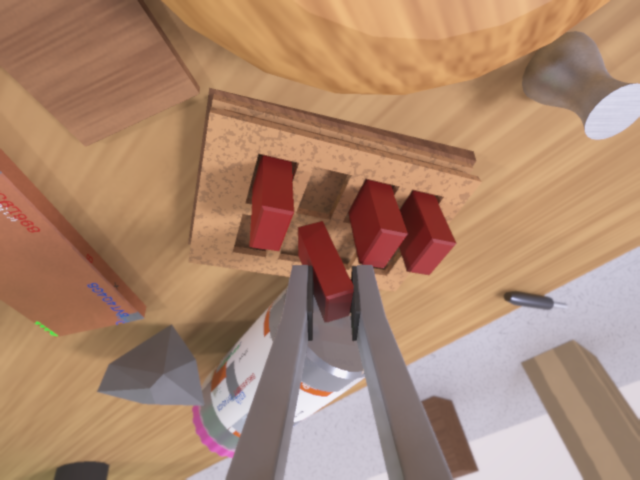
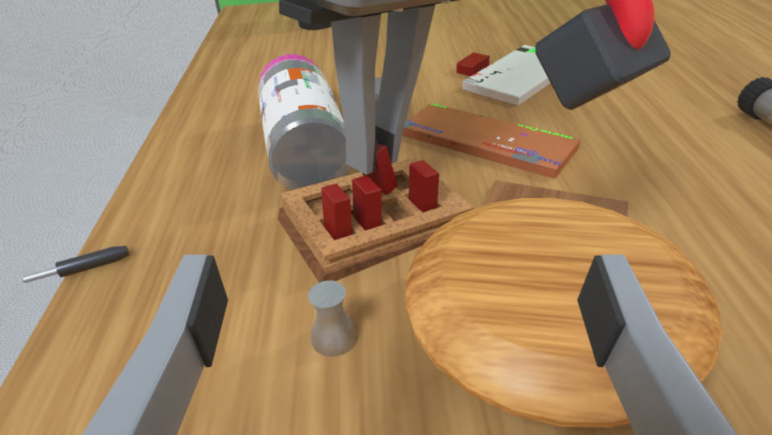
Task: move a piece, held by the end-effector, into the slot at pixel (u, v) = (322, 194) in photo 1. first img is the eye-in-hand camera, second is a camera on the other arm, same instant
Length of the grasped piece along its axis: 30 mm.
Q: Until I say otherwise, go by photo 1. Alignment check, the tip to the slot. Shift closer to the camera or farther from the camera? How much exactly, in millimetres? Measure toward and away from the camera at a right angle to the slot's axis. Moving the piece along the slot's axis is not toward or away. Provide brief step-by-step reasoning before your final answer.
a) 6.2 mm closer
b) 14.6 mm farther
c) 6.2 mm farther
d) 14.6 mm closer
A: Photo 1: tip at (309, 237), slot at (322, 194)
Photo 2: tip at (382, 187), slot at (395, 208)
Let g be the gap along the axis, d the offset away from photo 1's camera, and s the offset to the right in photo 1
s ≈ -6.4 mm
In photo 1 it looks 14.7 mm out along the axis: 0.64 g + 0.77 d + 0.03 s = 14.7
In photo 2 it looks -7.8 mm across the axis (right is positive): -0.8 d - 0.6 s = -7.8
Solving: g = 5.8 mm, d = 14.6 mm
So: d

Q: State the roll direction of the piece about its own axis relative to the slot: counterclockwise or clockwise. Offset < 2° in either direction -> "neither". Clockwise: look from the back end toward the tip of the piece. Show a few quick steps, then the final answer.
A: Across its tip, its midline runs from (299, 240) to (319, 235)
Matched to the slot, that would run from (299, 238) to (319, 237)
So it's rolled about 19° counterclockwise
So: counterclockwise

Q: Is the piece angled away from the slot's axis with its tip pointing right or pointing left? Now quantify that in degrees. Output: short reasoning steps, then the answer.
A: Tip at (309, 237)
30 mm back along its center line: (339, 308)
If it were straight, that would be at (316, 307)
The difference has a component of 23.2 px right
At about 3.2 px/mm, that's 23.2 / 3.2 = 7.2 mm
Its back end leans asin(7.2 / 30) = 14° that way, so its tip points left
So: left, 14°

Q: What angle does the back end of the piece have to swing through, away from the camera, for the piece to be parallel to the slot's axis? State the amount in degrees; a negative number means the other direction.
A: -7

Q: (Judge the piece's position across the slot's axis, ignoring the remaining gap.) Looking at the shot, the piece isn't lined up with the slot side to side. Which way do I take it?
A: Right

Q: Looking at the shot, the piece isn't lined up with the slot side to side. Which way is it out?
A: Left
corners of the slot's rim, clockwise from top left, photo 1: (314, 166), (351, 175), (330, 219), (295, 213)
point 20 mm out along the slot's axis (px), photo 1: (328, 236)
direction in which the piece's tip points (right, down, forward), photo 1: [-0.33, -0.74, 0.58]
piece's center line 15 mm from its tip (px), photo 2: (376, 167)
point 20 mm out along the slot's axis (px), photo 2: (396, 178)
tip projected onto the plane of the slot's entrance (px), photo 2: (382, 195)
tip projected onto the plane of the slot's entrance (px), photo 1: (308, 227)
